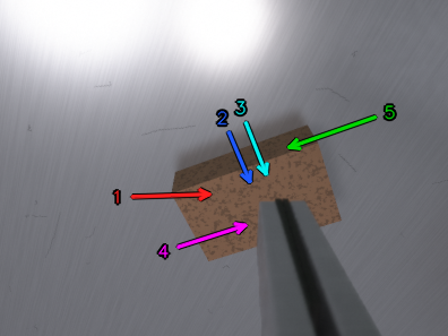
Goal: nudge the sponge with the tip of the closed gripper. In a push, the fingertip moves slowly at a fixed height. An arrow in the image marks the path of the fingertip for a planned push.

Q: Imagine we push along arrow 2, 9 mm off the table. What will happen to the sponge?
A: It slides along with almost no turn.
